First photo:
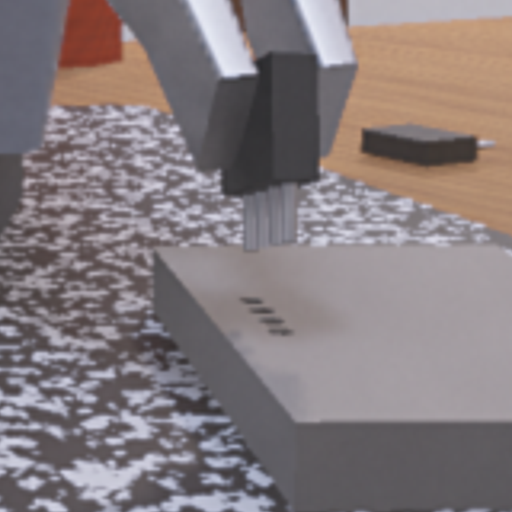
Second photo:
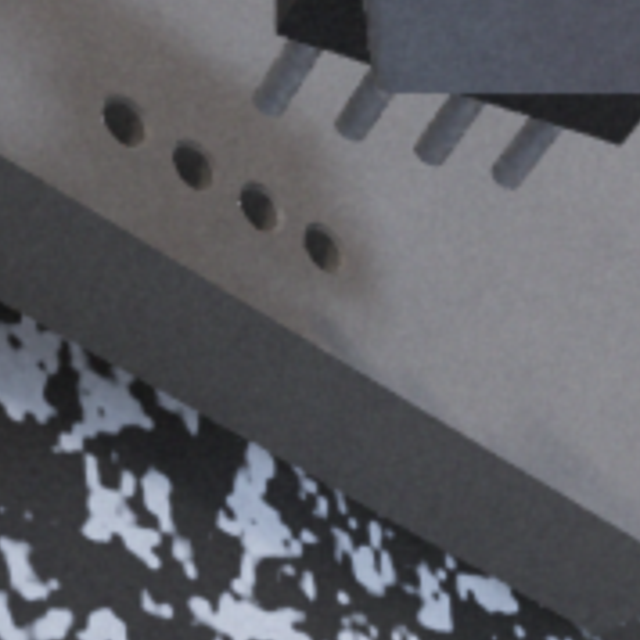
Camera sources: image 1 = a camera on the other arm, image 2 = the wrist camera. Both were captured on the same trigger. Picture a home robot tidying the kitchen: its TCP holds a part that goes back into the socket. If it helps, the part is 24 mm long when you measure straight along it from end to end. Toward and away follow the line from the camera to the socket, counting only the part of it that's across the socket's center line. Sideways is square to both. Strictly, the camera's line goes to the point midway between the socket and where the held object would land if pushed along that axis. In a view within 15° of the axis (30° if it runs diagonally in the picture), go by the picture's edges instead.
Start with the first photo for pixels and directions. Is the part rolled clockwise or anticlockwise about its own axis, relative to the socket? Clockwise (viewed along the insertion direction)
Anticlockwise

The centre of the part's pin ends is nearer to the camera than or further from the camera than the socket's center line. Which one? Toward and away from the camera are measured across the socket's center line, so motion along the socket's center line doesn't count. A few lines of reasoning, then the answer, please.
The first photo: leading end at (269, 246), socket at (265, 315)
The second photo: leading end at (390, 141), socket at (229, 187)
Let g be the gap along the axis, d the offset away from the first photo's camera, and s the offset to the right in the first photo
s ≈ 0.4 mm
In the first photo it looks 8.9 mm out along the axis: 0.97 g + 0.25 d = 8.9
In the second photo it looks 3.3 mm across the axis (down is positive): -0.95 d - 0.3 s = 3.3
Solving: g = 10.1 mm, d = -3.6 mm
Final answer: Nearer

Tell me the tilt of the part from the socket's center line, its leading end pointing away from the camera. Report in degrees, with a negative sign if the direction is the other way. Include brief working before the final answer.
If it were straight, the part would be seen about 77° from end-on
It's seen about 95° from end-on
Its rear end leans 95 - 77 = 18° further from the camera, so its leading end points nearer to the camera
Final answer: -18

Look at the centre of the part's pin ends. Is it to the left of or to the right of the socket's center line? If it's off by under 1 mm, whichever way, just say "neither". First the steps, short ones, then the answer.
Leading end at (269, 246), socket at (265, 315)
Gap along the axis ≈ 10.1 mm
Pushed straight in, it lands at (268, 322)
Its miss has a component of 2.9 px to the right
Scale that way ≈ 7.81 px/mm
Offset = 2.9 / 7.81 = 0.4 mm
Final answer: neither

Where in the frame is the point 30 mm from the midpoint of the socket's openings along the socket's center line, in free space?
(269, 90)

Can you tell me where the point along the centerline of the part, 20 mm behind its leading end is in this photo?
(267, 94)

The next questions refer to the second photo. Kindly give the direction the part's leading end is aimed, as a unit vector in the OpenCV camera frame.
[-0.50, 0.66, 0.57]

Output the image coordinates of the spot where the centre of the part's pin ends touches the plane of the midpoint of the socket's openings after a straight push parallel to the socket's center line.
(274, 222)

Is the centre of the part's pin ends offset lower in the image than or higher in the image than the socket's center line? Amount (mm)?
Lower, 3.3 mm

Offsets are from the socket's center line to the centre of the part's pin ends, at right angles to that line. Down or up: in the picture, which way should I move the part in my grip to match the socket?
up
